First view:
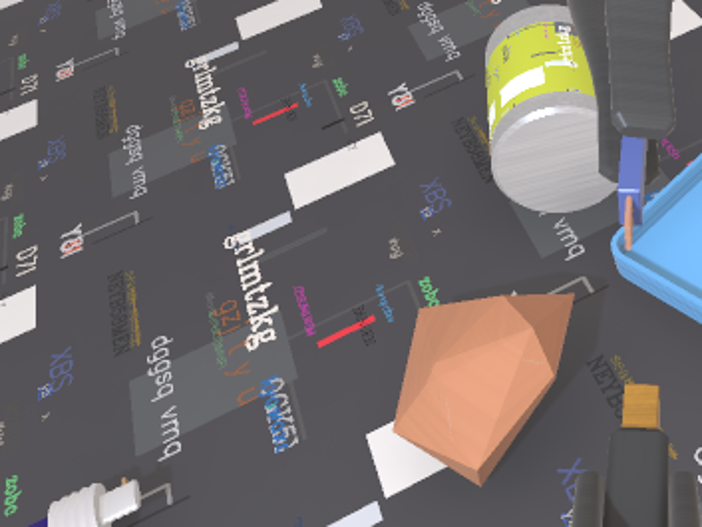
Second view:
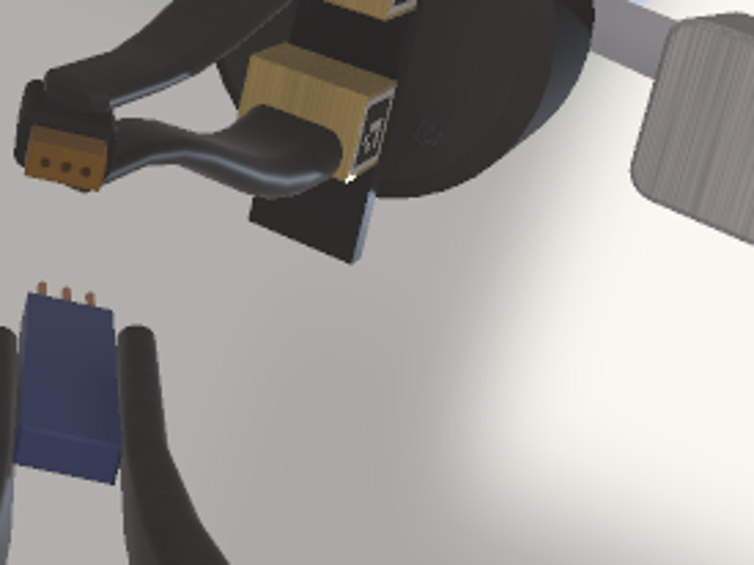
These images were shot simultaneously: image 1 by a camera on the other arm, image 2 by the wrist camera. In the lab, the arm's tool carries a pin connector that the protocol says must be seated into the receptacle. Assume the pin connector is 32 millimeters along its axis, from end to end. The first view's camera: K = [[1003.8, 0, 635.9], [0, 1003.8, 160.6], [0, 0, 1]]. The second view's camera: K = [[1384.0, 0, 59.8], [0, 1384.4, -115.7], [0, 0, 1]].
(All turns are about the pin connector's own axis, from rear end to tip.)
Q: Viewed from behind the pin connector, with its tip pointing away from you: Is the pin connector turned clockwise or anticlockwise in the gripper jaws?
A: clockwise
